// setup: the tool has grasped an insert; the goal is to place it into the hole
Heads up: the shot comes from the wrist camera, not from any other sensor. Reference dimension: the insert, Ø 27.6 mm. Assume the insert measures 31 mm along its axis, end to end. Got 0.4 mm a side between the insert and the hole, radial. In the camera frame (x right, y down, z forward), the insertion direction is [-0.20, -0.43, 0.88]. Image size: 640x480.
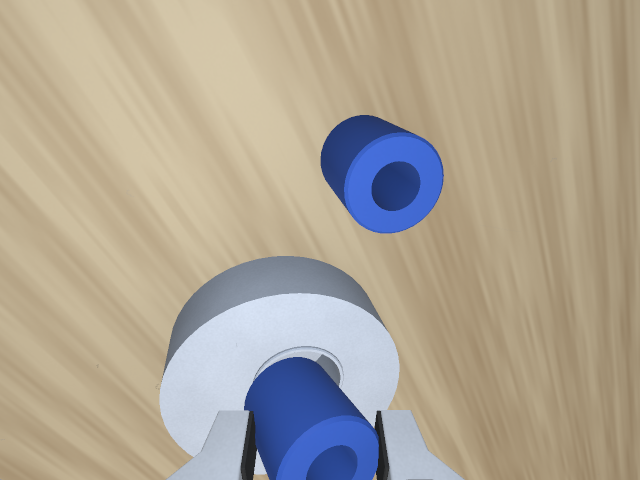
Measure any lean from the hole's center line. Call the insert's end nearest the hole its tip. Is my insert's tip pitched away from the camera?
Yes.

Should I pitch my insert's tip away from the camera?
No.

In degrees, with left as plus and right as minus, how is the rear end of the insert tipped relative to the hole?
-14°

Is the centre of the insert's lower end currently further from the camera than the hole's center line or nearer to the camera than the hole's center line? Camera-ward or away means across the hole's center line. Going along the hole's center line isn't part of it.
Nearer

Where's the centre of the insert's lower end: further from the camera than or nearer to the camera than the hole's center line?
Nearer

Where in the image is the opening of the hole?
[299, 384]

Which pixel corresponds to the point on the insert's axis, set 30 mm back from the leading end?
[331, 469]

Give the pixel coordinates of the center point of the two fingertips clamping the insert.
[315, 427]

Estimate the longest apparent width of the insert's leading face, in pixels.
94 px

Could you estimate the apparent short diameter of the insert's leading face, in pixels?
73 px

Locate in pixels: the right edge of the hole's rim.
[340, 374]

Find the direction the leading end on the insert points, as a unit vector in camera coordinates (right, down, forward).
[-0.41, -0.19, 0.89]

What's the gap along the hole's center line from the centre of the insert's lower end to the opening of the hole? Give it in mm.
10.7 mm

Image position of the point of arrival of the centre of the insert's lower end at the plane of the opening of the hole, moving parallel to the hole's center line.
[284, 373]

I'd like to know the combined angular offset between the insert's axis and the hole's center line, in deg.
18 degrees
